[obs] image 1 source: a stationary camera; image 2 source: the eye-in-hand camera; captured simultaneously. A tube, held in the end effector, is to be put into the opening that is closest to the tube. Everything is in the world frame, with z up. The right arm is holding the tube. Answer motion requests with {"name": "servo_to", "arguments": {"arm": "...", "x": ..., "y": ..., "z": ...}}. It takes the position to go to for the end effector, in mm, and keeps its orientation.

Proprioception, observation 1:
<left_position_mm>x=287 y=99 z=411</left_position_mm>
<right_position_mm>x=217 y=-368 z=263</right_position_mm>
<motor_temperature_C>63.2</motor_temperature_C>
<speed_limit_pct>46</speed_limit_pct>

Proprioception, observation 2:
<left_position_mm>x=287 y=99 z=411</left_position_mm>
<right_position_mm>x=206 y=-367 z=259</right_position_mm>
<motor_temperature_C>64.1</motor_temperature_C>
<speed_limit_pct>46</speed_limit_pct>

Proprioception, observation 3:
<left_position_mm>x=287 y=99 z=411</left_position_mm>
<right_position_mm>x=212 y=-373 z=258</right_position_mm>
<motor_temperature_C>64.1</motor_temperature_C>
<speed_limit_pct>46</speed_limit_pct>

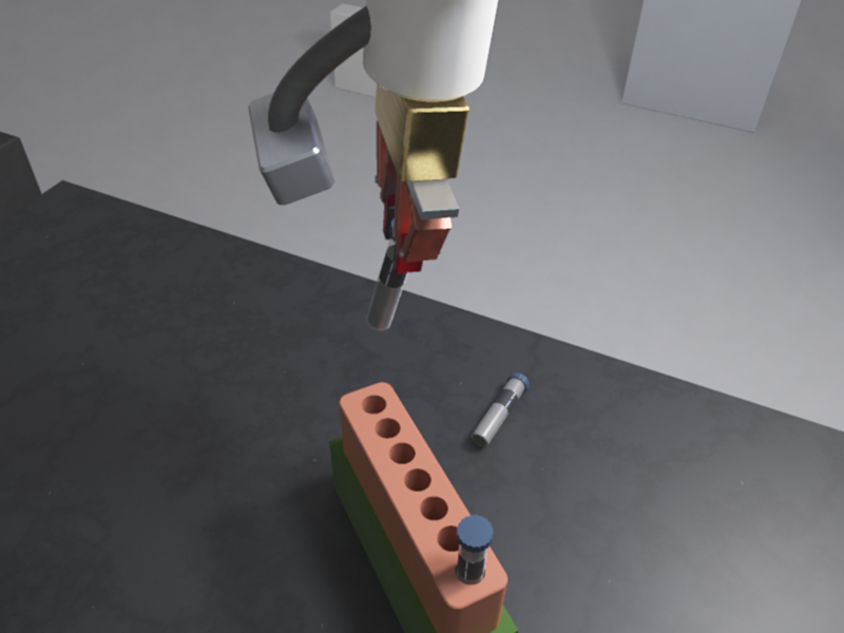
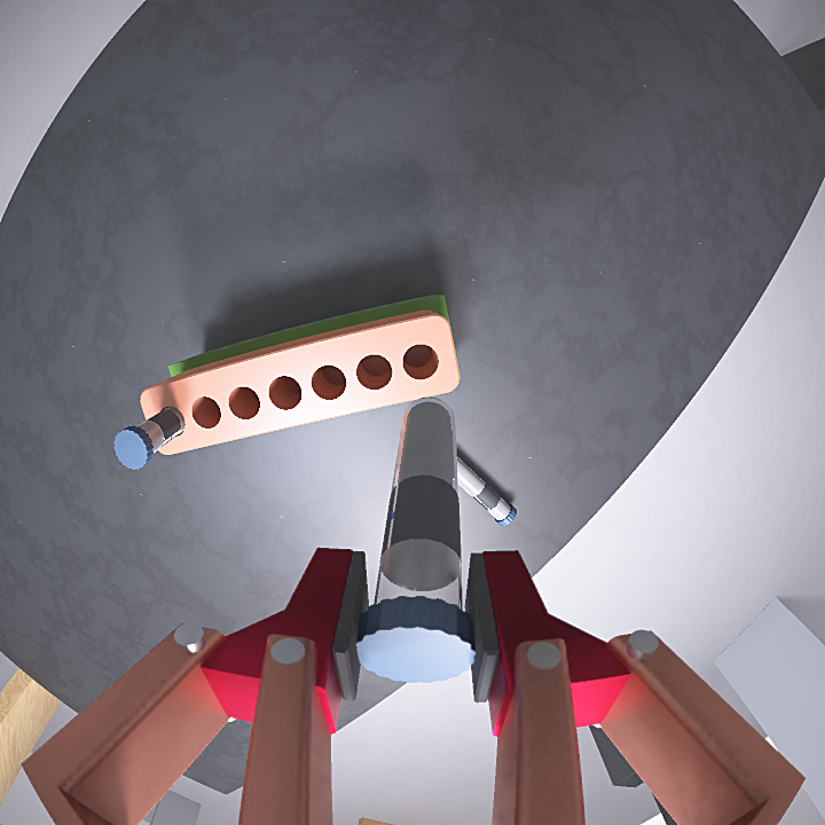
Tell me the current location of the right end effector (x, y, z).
x=212 y=-373 z=258

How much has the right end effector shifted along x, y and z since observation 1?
x=-5 y=-5 z=-5
